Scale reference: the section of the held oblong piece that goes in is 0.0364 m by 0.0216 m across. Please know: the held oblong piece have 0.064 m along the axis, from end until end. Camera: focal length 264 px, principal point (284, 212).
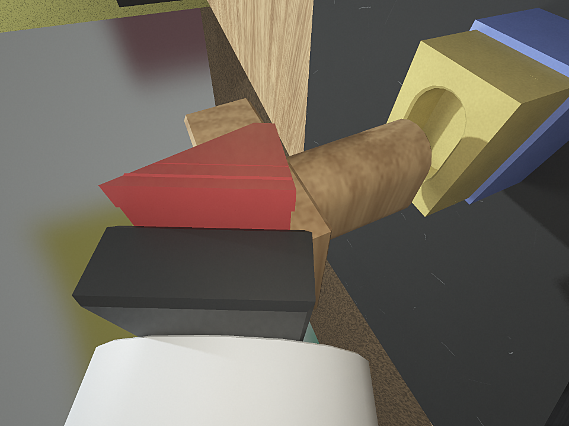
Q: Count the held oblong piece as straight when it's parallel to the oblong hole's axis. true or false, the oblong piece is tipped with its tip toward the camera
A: true
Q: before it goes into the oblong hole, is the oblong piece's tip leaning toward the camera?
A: yes
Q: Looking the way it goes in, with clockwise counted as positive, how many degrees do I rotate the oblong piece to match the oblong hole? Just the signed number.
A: +3
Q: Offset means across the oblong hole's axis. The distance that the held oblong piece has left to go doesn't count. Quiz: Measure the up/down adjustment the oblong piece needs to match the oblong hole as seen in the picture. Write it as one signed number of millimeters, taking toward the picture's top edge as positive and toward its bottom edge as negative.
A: +7.0 mm
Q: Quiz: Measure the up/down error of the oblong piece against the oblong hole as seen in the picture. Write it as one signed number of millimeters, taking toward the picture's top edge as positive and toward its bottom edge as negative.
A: -7.0 mm
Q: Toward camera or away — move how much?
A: 3.8 mm away from the camera.
